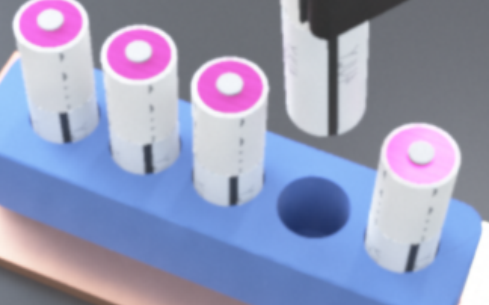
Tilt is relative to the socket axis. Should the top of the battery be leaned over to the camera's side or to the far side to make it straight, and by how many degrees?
To the far side, 4.3 degrees.

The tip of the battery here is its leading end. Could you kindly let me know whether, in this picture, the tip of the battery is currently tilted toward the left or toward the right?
The tip is tilted toward the right.

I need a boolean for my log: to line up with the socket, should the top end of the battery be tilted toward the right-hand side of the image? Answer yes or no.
yes

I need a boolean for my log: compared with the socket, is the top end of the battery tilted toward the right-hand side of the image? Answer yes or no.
no
